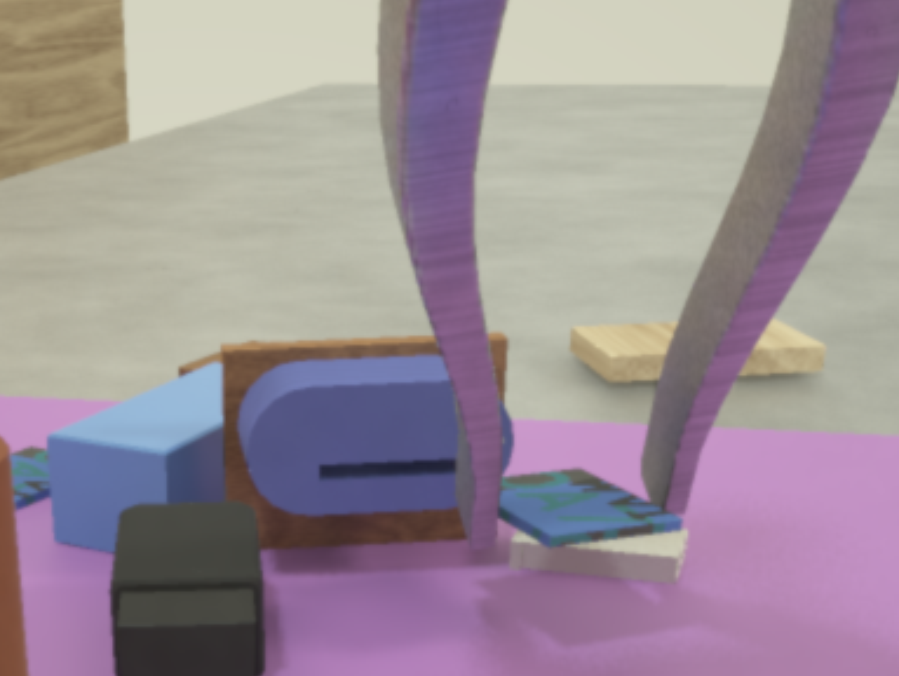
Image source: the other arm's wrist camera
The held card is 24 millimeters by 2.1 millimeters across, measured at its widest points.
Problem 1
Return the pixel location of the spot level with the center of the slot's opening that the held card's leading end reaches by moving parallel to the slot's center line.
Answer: [510, 470]
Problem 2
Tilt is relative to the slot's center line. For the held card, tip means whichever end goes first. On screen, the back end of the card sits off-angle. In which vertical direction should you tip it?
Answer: Down
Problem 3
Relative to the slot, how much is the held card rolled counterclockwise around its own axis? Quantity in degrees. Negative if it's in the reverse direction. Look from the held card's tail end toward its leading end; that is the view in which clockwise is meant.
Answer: -1
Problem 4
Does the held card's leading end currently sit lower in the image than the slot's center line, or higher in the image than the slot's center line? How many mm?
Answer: 0.5 mm lower
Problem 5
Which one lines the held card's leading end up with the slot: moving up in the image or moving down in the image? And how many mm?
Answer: 0.5 mm up
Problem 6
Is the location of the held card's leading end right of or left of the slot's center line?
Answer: right
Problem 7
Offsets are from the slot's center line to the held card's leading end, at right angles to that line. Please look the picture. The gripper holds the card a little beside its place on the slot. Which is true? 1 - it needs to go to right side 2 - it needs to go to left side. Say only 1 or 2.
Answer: 2
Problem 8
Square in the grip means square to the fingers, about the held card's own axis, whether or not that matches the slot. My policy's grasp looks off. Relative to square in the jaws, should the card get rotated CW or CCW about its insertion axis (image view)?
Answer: CCW
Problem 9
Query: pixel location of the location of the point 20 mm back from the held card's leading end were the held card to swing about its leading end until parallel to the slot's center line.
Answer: [548, 517]
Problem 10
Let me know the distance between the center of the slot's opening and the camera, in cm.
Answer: 28.9 cm
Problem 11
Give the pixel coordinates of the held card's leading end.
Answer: [518, 480]
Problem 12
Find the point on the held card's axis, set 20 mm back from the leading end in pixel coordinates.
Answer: [577, 512]
